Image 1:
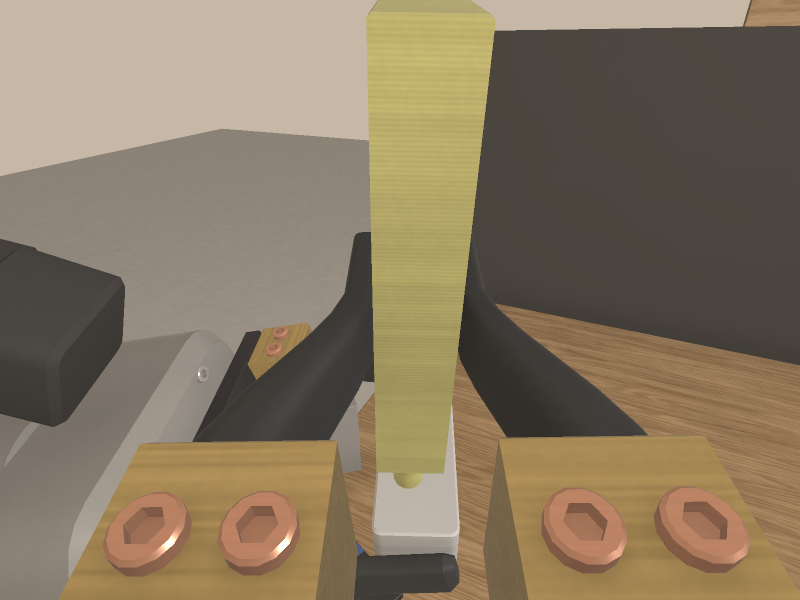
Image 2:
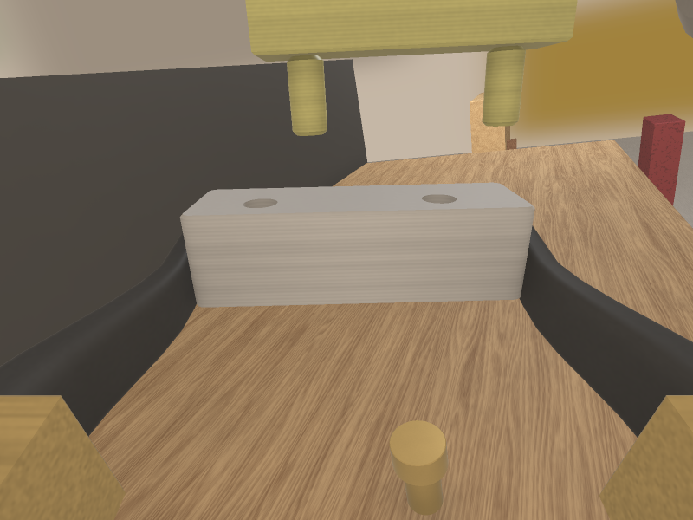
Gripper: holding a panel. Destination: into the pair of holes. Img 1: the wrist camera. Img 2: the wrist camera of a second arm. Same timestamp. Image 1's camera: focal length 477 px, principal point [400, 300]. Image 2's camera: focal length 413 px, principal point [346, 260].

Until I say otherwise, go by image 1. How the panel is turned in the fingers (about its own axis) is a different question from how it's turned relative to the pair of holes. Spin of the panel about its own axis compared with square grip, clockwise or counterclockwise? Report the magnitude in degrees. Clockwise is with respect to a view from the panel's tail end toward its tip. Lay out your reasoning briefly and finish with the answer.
Across its tip, its midline runs from [395, 415] to [420, 415]
Square in the fingers, that would run from [395, 415] to [420, 415]
So it's rolled about 0°
Answer: 0°
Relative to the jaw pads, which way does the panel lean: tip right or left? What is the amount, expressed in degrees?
3° left
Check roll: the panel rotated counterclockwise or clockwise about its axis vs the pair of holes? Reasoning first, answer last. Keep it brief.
Across its tip, its midline runs from [395, 415] to [420, 415]
Matched to the pair of holes, that would run from [395, 414] to [420, 415]
So it's rolled about 2° counterclockwise
Answer: Counterclockwise
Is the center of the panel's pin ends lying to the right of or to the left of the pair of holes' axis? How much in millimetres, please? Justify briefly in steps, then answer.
Tip at [407, 415], pair of holes at [407, 415]
Gap along the axis ≈ 11.2 mm
Pushed straight in, it lands at [408, 447]
Its miss has a component of 0.0 px right
Scale that way ≈ 4.26 px/mm
Offset = 0.0 / 4.26 = 0.0 mm
Answer: 0.0 mm
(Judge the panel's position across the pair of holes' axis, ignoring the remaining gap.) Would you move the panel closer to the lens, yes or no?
No
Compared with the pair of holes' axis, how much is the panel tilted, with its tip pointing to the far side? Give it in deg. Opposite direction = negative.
-1
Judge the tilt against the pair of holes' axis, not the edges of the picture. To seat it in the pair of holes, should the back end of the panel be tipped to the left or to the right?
left
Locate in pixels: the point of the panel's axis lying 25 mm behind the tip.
[411, 323]
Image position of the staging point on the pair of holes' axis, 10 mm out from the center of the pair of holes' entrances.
[407, 387]
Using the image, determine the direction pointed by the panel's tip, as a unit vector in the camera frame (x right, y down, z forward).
[-0.02, 0.81, 0.58]
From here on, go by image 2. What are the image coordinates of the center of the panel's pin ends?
[405, 129]
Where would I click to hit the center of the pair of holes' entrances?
[349, 201]
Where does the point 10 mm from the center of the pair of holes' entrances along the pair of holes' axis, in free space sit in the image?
[348, 139]
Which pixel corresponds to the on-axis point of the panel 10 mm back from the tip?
[405, 59]
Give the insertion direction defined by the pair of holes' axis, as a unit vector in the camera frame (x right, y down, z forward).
[0.02, 0.92, 0.40]
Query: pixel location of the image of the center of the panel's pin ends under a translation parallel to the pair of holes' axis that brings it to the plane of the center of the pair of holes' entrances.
[403, 198]
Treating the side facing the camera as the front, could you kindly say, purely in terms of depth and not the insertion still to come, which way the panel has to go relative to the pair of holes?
Toward the front
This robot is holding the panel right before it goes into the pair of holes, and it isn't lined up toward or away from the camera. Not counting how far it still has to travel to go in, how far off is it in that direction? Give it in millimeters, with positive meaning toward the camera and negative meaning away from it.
-1.1 mm
